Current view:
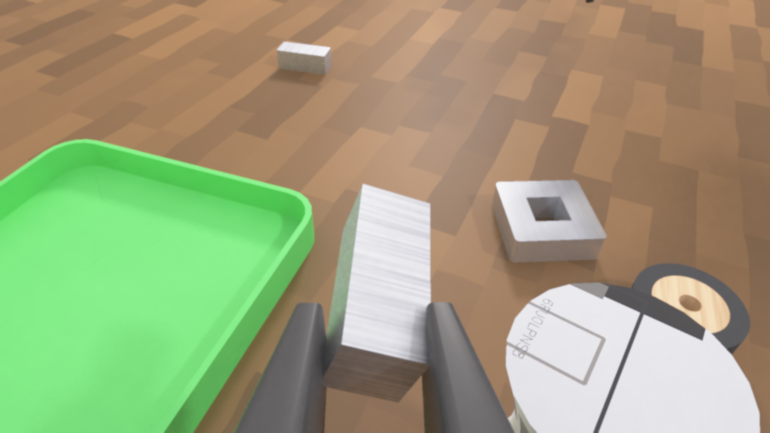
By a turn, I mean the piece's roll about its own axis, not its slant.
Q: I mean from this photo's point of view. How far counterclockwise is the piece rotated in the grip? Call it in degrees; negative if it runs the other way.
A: -18.3

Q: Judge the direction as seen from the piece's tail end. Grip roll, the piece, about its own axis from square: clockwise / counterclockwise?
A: Clockwise
